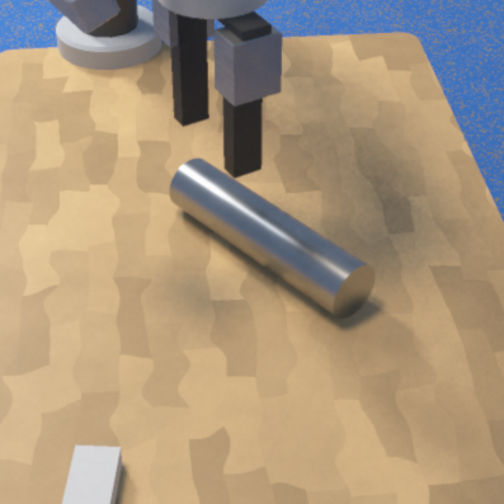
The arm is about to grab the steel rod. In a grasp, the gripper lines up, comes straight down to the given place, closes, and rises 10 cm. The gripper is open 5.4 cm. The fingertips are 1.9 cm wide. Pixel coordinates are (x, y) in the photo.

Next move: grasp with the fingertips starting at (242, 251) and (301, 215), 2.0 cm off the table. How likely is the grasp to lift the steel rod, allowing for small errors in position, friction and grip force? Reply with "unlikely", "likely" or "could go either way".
could go either way
